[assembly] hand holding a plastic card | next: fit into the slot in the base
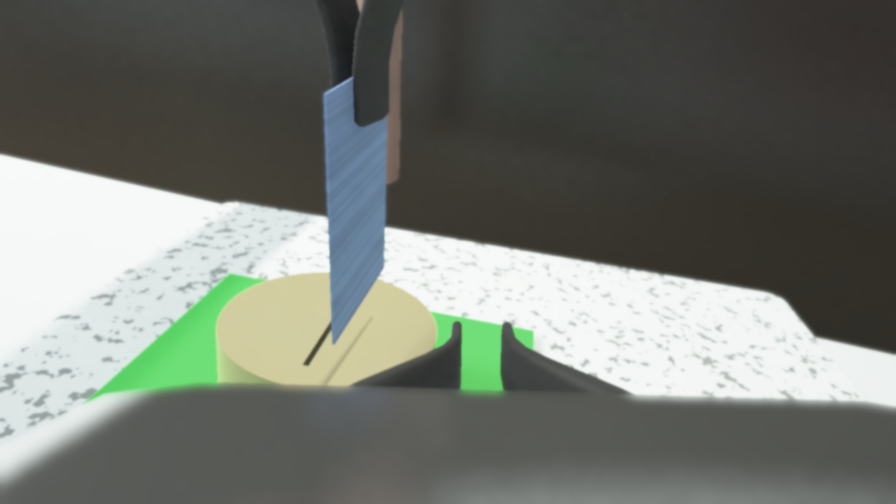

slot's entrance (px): (330, 326)
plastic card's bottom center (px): (360, 302)
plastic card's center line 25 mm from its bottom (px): (360, 245)
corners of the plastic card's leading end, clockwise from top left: (381, 269), (383, 270), (336, 343), (333, 342)
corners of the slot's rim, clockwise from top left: (348, 293), (353, 294), (308, 366), (302, 364)
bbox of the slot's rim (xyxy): [302, 293, 353, 366]
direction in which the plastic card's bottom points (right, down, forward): [-0.07, 0.87, 0.49]
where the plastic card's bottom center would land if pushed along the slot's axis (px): (358, 335)
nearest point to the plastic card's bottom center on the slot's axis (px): (332, 293)
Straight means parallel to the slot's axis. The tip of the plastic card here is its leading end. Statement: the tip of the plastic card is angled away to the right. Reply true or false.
true
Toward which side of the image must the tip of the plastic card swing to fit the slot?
Left
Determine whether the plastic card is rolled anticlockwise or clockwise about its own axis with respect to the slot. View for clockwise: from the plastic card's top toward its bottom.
clockwise
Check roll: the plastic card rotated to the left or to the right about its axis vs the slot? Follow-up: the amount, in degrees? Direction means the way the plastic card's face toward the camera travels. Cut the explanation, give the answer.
4° left
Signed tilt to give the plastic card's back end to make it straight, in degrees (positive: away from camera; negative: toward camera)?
+4°
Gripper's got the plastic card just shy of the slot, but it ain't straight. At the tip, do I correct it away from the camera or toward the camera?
Toward
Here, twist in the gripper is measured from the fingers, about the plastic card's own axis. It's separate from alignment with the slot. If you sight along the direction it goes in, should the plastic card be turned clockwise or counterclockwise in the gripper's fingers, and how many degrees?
Clockwise, 17 degrees
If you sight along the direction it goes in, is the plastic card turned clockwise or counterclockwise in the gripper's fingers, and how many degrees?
Counterclockwise, 17 degrees
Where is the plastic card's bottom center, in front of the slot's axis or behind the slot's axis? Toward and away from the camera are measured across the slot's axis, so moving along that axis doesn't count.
in front
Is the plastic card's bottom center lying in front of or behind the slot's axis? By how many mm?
6 mm in front
